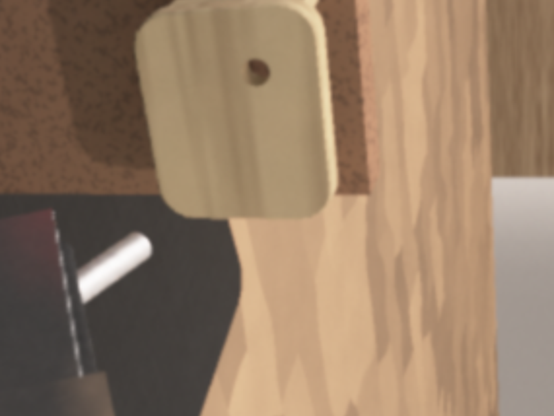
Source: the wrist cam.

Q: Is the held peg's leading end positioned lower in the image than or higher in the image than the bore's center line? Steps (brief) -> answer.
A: Tip at [139, 245], bore at [255, 72]
Gap along the axis ≈ 41.3 mm
Pushed straight in, it lands at [223, 130]
Its miss has a component of 64.1 px toward the bottom of the picture
Scale that way ≈ 5.29 px/mm
Offset = 64.1 / 5.29 = 12.1 mm
Answer: Lower
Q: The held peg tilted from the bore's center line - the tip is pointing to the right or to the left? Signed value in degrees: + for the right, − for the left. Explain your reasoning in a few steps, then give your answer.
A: Tip at [139, 245]
10 mm back along its center line: [96, 275]
If it were straight, that would be at [113, 280]
The difference has a component of 19.3 px to the left
At about 6.77 px/mm, that's 19.3 / 6.77 = 2.9 mm
Its back end leans asin(2.9 / 10) = 17° that way, so its tip points to the right
Answer: 17
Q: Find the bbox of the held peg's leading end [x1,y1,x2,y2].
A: [127, 232, 150, 258]
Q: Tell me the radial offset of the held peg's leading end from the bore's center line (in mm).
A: 12.7 mm
